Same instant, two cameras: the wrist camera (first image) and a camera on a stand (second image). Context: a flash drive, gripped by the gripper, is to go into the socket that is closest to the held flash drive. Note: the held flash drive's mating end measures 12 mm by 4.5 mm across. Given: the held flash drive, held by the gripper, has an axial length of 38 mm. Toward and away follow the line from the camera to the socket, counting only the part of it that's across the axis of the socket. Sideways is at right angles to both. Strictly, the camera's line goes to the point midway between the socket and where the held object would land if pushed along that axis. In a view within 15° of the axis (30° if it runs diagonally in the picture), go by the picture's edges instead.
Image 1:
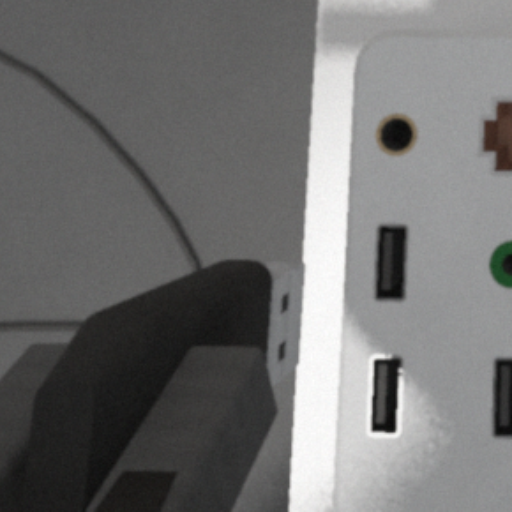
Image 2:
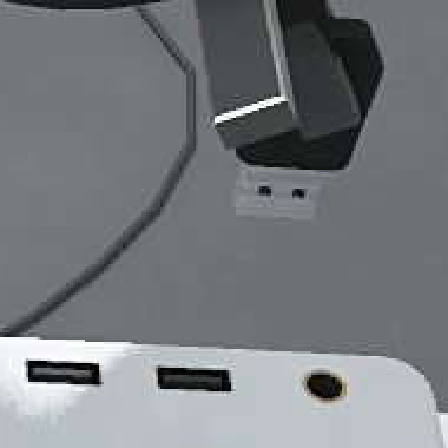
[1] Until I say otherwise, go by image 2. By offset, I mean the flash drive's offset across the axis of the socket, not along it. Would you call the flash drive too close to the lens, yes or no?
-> No
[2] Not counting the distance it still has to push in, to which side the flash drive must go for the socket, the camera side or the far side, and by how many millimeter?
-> To the camera side, 1.5 mm.
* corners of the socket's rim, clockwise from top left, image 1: (379, 226), (406, 226), (403, 299), (375, 299)
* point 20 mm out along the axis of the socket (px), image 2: (218, 299)
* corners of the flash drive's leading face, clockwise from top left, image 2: (231, 194), (307, 199), (310, 220), (234, 214)
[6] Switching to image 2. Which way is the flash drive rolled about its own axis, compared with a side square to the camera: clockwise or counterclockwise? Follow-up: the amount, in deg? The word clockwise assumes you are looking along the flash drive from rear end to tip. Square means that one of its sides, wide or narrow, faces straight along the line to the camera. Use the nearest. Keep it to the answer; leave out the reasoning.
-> 20° counterclockwise
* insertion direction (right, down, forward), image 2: [-0.03, 0.66, 0.75]
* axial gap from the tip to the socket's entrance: 41.7 mm
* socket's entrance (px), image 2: (193, 379)
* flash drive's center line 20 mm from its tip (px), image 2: (303, 115)
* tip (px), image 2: (271, 207)
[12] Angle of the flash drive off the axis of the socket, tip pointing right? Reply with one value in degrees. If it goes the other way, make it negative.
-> -1
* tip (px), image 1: (285, 312)
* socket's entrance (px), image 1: (391, 262)
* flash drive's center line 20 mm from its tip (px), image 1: (194, 371)
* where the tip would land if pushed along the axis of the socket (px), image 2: (216, 379)
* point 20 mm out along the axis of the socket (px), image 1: (350, 294)
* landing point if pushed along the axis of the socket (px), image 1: (390, 240)
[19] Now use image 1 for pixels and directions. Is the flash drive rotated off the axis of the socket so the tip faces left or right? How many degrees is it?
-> 0°
